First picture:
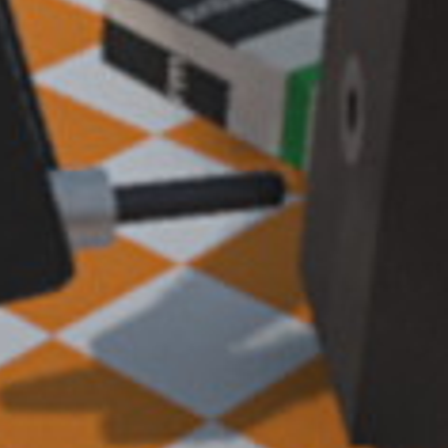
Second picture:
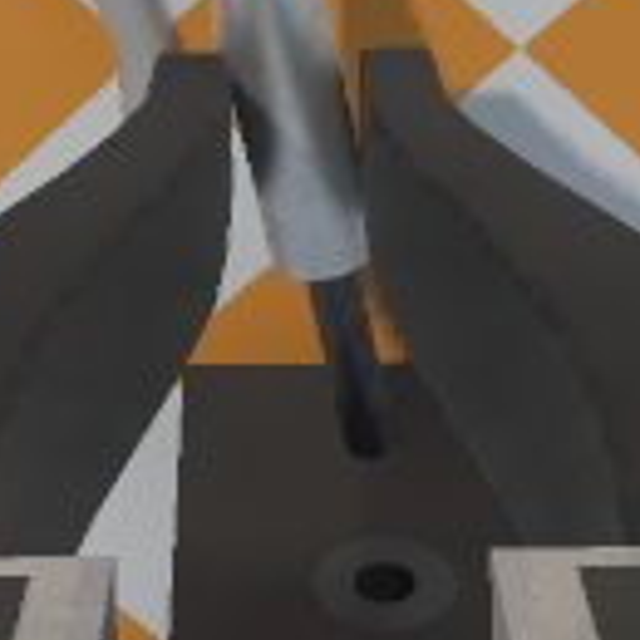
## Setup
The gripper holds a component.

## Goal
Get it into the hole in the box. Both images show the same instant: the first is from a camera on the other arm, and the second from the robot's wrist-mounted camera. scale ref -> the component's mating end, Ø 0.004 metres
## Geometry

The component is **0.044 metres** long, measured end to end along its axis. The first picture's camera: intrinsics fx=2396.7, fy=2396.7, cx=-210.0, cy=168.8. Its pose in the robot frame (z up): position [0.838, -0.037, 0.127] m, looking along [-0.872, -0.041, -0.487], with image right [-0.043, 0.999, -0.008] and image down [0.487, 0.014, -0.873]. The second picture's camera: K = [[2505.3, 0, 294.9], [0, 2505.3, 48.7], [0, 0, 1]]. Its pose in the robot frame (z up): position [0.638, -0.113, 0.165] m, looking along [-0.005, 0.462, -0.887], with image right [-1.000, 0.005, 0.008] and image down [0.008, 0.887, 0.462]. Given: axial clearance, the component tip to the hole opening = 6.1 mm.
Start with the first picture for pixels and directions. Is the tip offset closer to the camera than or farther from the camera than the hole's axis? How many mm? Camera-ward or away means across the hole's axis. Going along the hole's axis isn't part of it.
farther, 3.6 mm
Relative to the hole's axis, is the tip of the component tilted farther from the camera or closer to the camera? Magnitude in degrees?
farther, 9 deg
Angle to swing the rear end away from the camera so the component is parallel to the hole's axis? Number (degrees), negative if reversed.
9
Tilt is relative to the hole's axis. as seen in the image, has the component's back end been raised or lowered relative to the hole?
it's been lowered.
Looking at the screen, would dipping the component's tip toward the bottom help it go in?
Yes
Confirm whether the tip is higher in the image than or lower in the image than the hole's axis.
lower
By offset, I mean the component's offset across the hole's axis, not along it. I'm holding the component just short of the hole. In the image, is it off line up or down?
down
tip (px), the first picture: (282, 187)
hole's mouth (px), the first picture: (352, 109)
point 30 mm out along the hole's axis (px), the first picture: (41, 107)
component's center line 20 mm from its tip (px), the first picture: (84, 208)
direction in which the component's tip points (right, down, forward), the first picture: [0.99, -0.10, 0.13]
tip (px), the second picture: (373, 448)
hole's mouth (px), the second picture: (384, 583)
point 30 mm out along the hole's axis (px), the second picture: (385, 239)
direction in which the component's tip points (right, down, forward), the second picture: [0.21, 0.87, 0.44]
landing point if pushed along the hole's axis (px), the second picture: (373, 512)
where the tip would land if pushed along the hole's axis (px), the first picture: (344, 188)
